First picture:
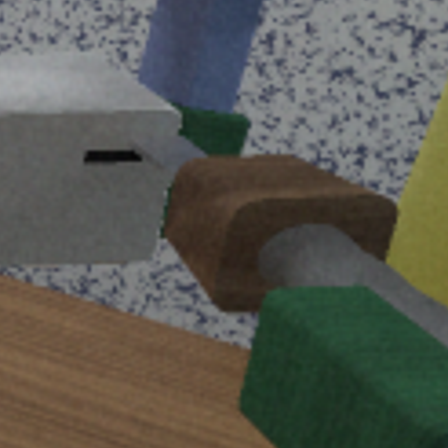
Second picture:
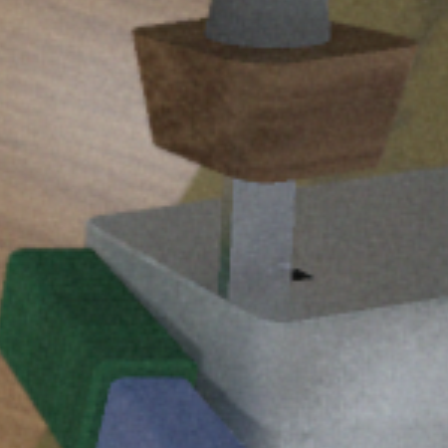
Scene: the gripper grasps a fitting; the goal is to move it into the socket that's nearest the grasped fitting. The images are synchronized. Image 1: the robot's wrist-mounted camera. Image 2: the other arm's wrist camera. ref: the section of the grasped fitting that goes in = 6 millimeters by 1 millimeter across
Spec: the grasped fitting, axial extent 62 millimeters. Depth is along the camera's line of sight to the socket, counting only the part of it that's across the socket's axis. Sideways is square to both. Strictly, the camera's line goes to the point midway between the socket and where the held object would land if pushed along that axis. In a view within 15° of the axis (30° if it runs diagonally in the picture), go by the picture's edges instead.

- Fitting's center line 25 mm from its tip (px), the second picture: (267, 13)
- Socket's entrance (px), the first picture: (113, 156)
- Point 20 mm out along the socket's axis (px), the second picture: (291, 63)
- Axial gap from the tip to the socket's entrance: 0.2 mm
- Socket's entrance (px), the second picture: (273, 278)
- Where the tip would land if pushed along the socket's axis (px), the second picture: (253, 296)
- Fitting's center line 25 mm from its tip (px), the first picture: (318, 267)
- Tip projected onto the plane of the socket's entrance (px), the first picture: (153, 139)
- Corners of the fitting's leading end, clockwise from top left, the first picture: (128, 137), (181, 135), (179, 143), (127, 145)
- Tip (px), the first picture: (154, 140)
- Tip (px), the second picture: (253, 294)

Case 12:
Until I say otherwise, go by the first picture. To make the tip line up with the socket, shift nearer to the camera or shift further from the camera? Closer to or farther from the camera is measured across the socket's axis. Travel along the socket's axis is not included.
Nearer

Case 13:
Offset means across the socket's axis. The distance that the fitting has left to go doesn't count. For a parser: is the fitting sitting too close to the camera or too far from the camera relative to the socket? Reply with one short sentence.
It is too far from the camera.
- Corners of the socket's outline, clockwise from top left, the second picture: (232, 279), (297, 269), (315, 278), (249, 288)
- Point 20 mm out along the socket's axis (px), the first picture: (230, 252)
